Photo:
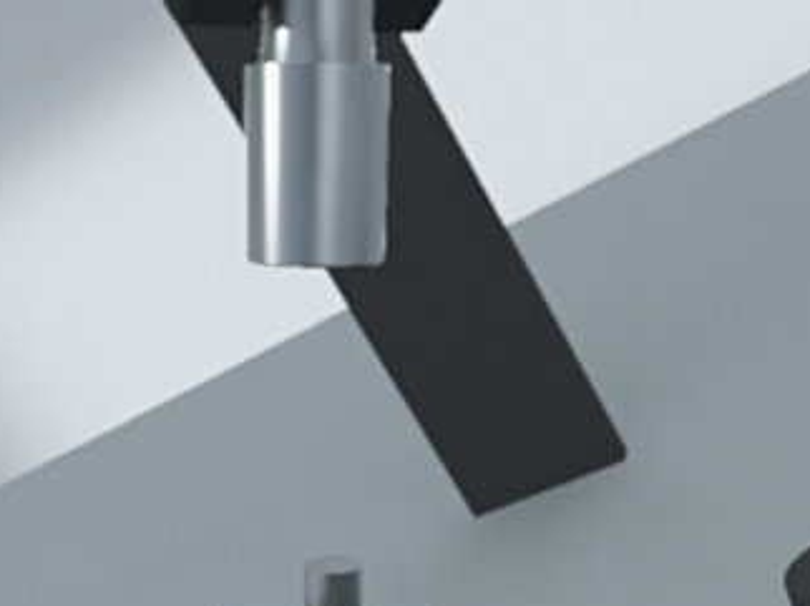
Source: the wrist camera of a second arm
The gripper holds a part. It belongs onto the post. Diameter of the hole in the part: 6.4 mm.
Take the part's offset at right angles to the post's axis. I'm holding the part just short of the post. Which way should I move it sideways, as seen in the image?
Right.

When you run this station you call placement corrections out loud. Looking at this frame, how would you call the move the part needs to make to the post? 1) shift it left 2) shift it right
2

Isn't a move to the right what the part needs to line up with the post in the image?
Yes

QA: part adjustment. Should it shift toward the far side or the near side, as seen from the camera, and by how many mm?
Near side, 3.0 mm

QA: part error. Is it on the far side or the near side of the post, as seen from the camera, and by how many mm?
Far side, 3.0 mm

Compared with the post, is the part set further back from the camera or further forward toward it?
Further back
